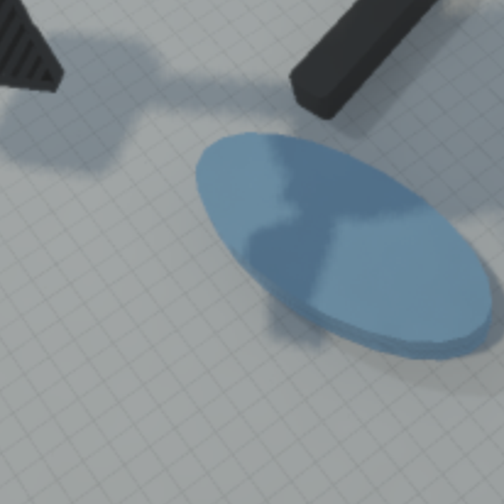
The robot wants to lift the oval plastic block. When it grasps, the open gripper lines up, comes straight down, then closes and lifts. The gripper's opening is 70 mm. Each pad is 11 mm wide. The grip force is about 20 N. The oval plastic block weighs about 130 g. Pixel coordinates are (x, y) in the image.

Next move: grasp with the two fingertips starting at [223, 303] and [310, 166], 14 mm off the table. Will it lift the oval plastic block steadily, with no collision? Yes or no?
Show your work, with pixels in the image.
Way in: a finger hits the oval plastic block at [300, 152].
Answer: No
